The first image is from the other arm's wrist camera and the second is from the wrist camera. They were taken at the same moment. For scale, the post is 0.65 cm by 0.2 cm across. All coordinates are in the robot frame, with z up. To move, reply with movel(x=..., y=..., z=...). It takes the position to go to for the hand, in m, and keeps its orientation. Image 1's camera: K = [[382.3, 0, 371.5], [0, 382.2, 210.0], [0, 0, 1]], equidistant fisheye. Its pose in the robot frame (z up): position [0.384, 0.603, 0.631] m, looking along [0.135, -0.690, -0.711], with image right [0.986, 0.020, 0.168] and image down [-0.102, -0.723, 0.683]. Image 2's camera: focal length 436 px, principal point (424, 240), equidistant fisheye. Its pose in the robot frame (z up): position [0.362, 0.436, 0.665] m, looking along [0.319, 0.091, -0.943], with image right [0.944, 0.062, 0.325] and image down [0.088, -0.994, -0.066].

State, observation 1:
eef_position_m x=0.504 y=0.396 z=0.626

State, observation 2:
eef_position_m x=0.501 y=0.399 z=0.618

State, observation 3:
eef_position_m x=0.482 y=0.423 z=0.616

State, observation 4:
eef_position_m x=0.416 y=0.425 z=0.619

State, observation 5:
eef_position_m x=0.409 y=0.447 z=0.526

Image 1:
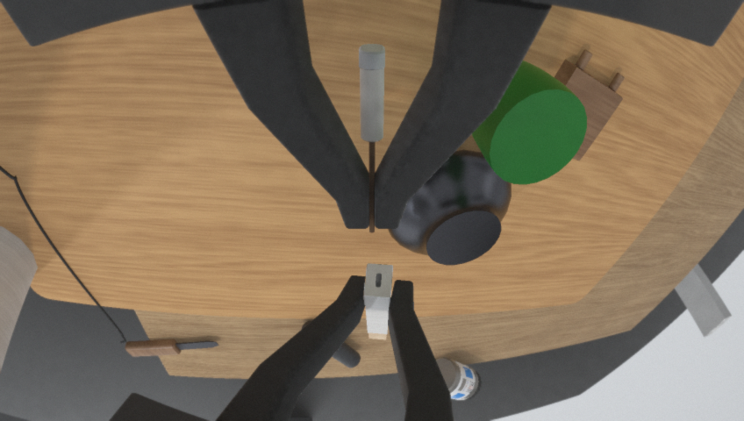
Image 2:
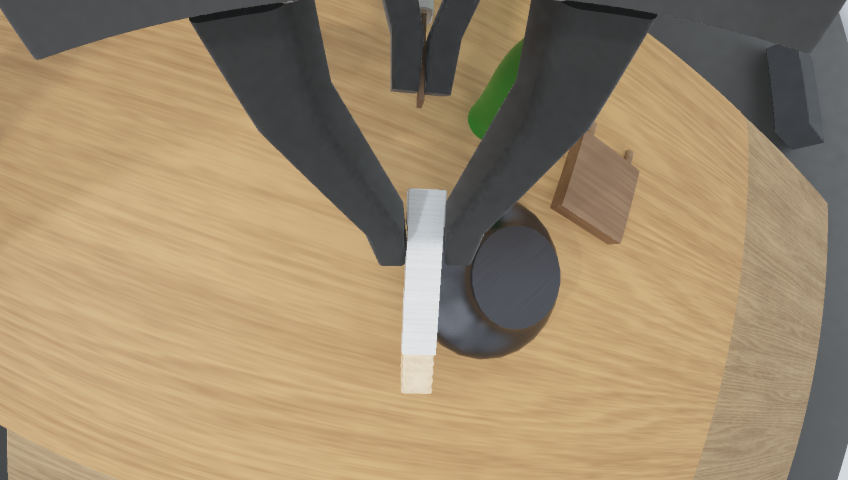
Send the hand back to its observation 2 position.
movel(x=0.501, y=0.399, z=0.618)
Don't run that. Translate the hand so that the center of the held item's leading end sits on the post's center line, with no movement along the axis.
movel(x=0.406, y=0.447, z=0.526)
